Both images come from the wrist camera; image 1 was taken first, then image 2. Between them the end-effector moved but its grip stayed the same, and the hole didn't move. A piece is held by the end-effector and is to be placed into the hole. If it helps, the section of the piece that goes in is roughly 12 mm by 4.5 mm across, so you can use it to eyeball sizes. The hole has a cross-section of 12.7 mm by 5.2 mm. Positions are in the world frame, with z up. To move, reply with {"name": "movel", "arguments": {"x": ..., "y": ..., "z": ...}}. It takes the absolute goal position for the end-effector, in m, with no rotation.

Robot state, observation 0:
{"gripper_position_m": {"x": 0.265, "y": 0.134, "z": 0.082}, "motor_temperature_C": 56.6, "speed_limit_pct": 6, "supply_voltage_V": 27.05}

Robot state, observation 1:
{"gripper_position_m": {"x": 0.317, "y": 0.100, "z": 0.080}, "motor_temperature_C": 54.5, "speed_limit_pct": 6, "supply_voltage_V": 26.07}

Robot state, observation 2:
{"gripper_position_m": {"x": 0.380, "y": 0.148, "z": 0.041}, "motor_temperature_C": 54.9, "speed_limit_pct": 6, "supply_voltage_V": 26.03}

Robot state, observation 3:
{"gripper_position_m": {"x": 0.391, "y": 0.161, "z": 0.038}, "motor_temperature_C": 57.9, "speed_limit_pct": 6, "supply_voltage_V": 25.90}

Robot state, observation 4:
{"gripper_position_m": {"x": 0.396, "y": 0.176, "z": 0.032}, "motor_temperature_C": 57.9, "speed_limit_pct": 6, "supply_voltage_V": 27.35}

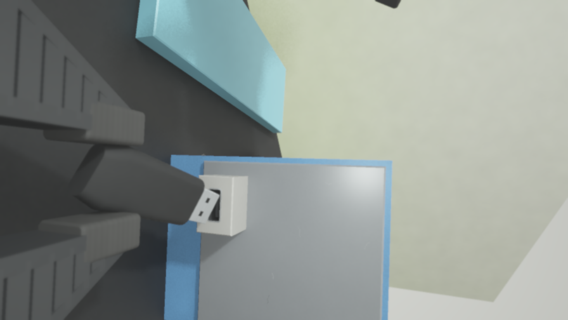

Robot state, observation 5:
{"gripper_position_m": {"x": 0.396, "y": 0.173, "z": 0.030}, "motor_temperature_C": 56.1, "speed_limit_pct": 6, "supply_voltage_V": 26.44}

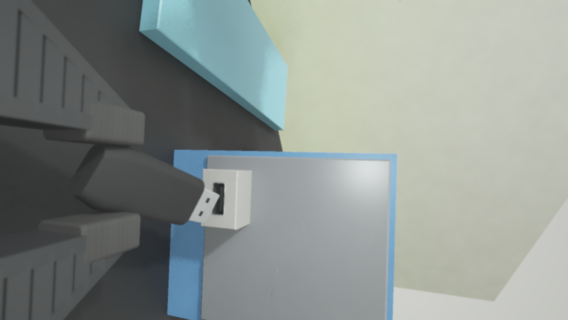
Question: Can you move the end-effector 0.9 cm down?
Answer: {"name": "movel", "arguments": {"x": 0.396, "y": 0.173, "z": 0.021}}
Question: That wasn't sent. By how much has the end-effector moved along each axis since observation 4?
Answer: {"x": 0.000, "y": -0.003, "z": -0.002}
